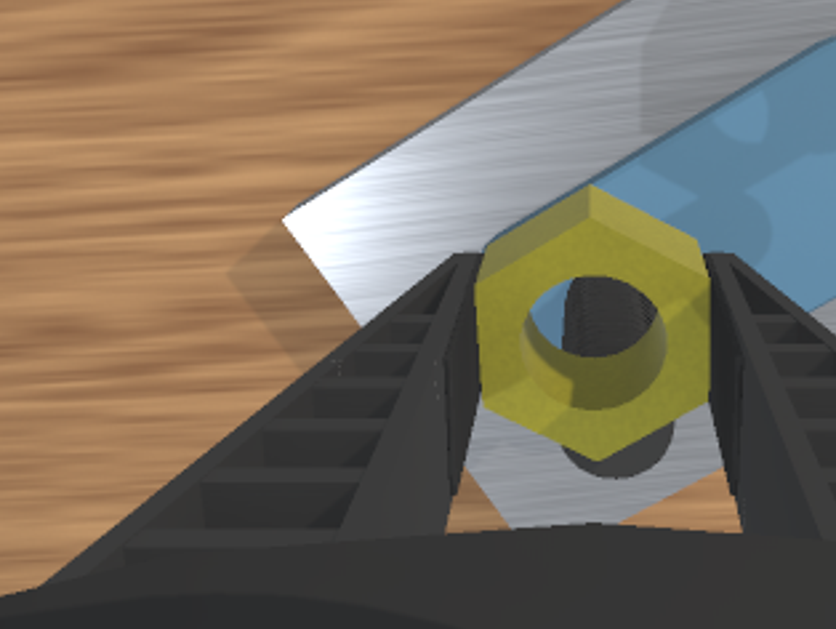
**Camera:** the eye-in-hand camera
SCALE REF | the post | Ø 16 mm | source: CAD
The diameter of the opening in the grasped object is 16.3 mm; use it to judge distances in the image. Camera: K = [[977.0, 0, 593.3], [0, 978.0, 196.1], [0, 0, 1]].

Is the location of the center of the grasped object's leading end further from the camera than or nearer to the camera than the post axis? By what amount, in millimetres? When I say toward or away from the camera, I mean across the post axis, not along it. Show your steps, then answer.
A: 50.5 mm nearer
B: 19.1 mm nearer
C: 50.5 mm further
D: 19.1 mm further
Leading end at (593, 297), post at (615, 429)
Gap along the axis ≈ 1.3 mm
Pushed straight on, it lands at (593, 294)
Its miss has a component of 135.9 px nearer to the camera
Scale that way ≈ 7.1 px/mm
Offset = 135.9 / 7.1 = 19.1 mm
Answer: B
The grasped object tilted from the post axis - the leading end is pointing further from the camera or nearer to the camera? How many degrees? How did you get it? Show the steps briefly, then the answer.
If it were straight, the grasped object would be seen about 22° from end-on
It's seen about 22° from end-on
Its tail end leans 22 - 22 = 0°
Answer: 0°
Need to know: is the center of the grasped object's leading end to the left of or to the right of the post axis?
left
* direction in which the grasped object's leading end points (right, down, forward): [0.00, -0.28, 0.96]
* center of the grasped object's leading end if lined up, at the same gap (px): (615, 434)
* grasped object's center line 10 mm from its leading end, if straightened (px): (593, 330)
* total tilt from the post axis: 0°
